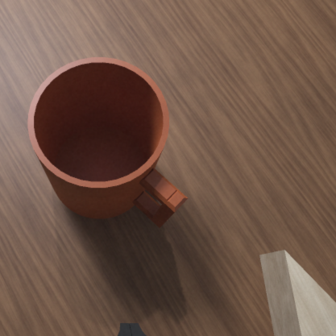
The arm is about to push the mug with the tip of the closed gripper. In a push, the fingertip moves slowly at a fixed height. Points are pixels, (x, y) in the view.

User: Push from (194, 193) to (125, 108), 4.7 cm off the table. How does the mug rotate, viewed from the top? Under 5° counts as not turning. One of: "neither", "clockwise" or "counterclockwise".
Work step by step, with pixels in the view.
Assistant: In the view, it goes mostly up.
The center of mass is at (105, 158). Projected to the push's height, it's at (105, 153).
The push's line passes right of the center of mass.
Pushing up, right of the center of mass, turns it counterclockwise.
Answer: counterclockwise
